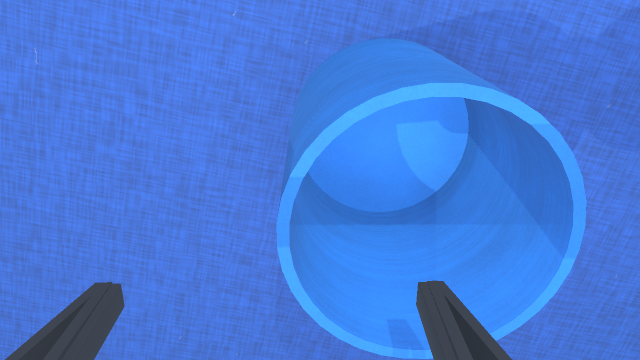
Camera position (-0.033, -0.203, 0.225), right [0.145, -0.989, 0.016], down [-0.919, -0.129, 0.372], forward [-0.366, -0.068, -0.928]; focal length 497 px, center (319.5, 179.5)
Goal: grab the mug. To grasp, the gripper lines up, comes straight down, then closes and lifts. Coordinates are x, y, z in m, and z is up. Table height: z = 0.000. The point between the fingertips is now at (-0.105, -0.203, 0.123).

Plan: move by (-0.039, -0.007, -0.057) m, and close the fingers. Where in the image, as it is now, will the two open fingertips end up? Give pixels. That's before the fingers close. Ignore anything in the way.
(195, 294) and (383, 293)

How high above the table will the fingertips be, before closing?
0.066 m

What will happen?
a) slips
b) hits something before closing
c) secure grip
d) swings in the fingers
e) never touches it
b

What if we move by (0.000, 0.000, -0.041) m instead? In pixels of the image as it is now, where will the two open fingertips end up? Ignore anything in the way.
(168, 219) and (391, 218)

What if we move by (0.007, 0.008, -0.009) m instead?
(104, 247) and (384, 246)
